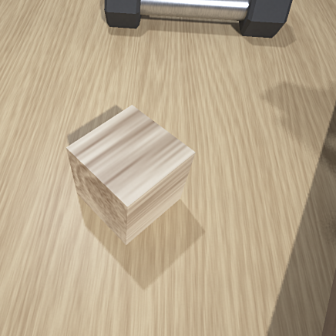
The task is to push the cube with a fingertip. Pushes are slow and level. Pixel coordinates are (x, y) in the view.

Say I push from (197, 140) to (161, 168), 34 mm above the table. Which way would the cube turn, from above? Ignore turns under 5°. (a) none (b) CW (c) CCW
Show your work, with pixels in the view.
In the view, it goes mostly left.
The center of mass is at (129, 175). Projected to the push's height, it's at (129, 166).
The push's line passes below the center of mass.
Pushing left, below the center of mass, turns it clockwise.
Answer: b
